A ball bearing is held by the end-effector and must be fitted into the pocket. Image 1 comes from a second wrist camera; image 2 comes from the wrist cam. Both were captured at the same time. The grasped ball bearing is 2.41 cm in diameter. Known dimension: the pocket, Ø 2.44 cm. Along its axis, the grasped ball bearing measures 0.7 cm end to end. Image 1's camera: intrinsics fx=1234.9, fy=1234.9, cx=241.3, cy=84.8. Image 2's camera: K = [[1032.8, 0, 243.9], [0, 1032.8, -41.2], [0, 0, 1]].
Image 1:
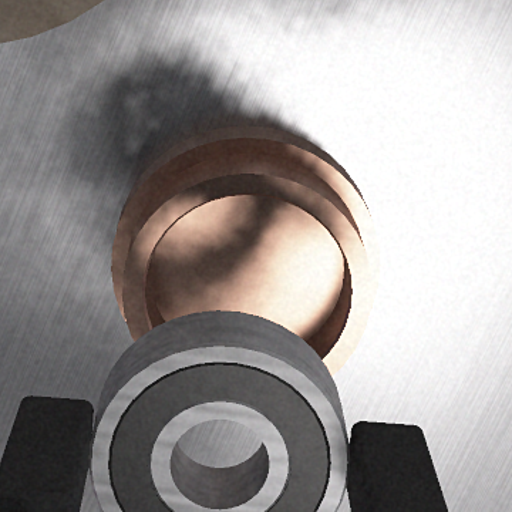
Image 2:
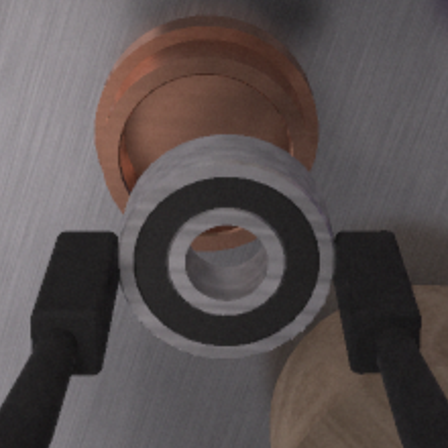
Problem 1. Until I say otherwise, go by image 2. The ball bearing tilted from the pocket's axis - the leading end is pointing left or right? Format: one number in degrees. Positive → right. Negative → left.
0
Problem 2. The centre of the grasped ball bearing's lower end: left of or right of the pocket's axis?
Right
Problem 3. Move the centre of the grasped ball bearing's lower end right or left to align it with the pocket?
Left
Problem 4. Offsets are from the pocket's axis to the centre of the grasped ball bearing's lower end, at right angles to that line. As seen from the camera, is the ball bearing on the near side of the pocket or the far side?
near
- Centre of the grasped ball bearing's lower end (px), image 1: [219, 425]
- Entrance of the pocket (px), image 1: [247, 293]
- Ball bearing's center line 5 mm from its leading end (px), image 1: [219, 451]
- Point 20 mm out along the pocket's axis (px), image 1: [251, 369]
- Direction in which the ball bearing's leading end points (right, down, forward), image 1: [-0.02, -0.22, 0.97]
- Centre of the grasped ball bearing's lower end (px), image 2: [226, 231]
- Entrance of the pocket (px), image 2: [205, 156]
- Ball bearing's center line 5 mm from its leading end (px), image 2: [226, 252]
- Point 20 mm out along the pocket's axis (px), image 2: [202, 222]
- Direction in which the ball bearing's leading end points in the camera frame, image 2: [-0.02, -0.22, 0.97]
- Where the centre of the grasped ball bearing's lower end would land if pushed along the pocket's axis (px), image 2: [226, 138]
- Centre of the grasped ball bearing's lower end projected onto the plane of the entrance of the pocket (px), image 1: [220, 312]
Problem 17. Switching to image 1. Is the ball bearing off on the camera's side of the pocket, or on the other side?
the other side
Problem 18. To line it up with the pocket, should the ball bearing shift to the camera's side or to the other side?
the camera's side
